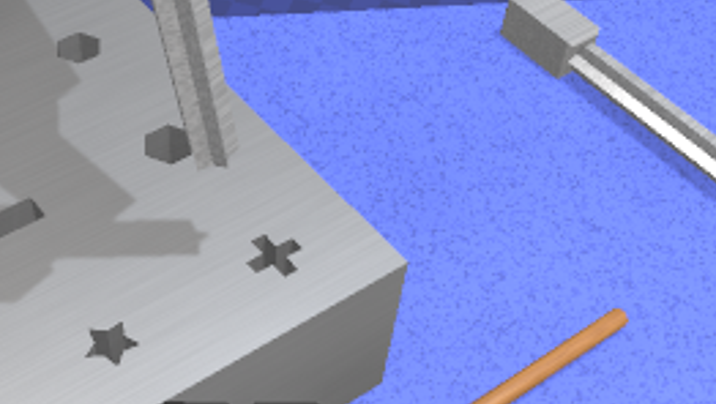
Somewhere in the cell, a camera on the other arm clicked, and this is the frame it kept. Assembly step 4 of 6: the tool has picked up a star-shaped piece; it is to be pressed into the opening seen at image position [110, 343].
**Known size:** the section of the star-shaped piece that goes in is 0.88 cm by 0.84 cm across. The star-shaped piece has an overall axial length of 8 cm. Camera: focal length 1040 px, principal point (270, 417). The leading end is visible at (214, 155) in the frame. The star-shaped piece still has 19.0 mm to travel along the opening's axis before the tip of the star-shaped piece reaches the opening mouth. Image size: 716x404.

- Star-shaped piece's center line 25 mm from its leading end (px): (184, 27)
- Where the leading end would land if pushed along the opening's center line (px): (216, 229)
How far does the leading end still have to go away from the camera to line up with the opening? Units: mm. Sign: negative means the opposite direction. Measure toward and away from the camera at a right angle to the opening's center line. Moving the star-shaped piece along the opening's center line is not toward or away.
-24.9
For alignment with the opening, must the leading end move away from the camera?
No
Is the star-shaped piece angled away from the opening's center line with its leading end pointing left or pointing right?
Right
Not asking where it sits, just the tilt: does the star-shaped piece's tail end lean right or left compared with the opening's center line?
Left
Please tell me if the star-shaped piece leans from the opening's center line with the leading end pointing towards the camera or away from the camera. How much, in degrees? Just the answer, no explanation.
Towards, 7°
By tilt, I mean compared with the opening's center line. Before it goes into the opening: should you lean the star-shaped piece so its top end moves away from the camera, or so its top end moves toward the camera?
toward
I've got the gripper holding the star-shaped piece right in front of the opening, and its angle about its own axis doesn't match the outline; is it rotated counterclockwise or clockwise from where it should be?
It's rotated 16° counterclockwise from where it should be.
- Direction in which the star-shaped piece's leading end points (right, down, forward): [0.15, 0.61, 0.78]
